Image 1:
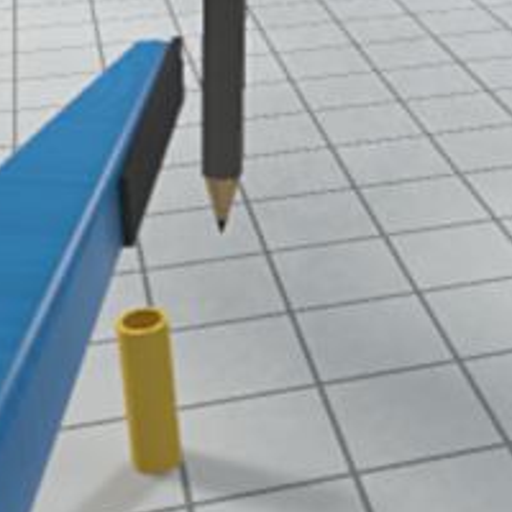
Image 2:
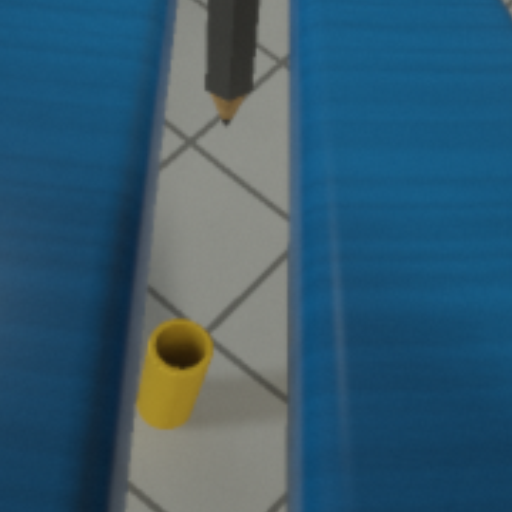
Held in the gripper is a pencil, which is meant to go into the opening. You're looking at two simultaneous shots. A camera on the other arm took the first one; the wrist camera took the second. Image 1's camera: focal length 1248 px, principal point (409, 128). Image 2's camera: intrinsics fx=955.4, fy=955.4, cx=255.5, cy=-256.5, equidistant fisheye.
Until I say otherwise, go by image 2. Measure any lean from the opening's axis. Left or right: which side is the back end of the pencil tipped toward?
Left
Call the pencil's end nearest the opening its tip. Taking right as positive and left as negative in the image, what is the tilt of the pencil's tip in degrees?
6°
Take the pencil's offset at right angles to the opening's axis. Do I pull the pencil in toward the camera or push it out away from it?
Pull it in toward the camera, 34.9 mm.
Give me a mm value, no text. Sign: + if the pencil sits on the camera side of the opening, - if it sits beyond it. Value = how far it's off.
-34.9
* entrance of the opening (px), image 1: (141, 319)
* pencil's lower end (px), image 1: (221, 231)
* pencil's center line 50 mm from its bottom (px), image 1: (224, 21)
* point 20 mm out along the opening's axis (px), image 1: (134, 251)
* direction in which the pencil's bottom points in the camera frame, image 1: [-0.06, 0.95, 0.31]
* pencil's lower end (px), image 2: (226, 124)
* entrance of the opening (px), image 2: (181, 346)
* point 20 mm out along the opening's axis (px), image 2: (190, 311)
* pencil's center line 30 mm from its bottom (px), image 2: (231, 28)
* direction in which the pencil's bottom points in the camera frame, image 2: [-0.05, 0.85, 0.53]
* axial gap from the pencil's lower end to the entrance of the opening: 36.9 mm
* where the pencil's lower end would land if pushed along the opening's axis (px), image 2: (205, 210)
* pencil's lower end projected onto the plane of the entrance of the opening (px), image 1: (232, 367)
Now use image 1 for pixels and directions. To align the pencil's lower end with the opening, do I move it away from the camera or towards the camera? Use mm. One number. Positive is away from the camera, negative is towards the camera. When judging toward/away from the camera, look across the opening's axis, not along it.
28.0
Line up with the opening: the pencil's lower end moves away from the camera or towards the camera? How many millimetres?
away, 28.0 mm
